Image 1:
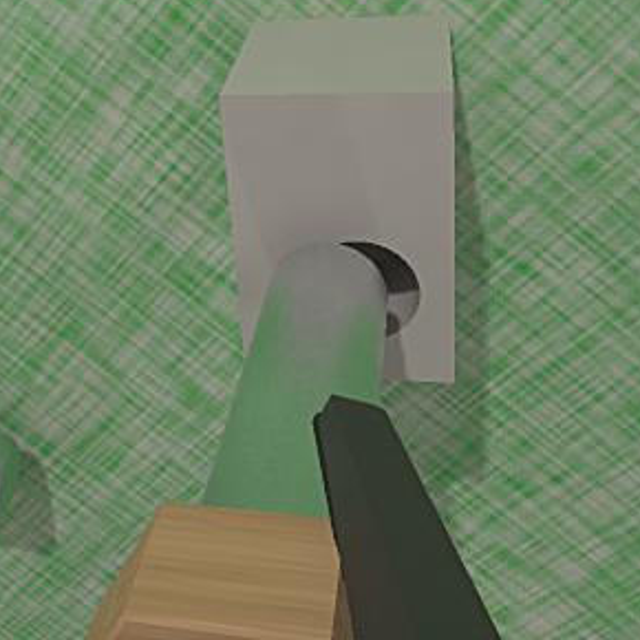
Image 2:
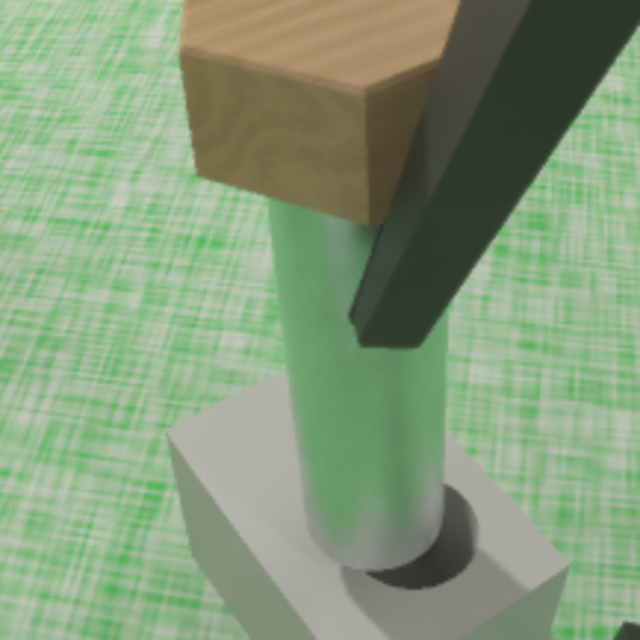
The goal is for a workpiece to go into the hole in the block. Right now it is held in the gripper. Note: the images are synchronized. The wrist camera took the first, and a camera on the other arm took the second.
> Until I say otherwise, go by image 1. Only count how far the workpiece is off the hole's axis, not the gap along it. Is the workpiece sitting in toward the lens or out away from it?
in
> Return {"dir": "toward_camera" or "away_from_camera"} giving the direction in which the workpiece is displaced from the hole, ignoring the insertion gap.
{"dir": "toward_camera"}
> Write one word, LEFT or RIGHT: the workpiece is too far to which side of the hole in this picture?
LEFT
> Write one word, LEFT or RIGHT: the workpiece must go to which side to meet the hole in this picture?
RIGHT
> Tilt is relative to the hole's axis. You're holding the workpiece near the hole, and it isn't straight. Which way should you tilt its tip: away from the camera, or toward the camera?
toward
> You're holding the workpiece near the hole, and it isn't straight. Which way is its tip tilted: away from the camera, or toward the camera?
away
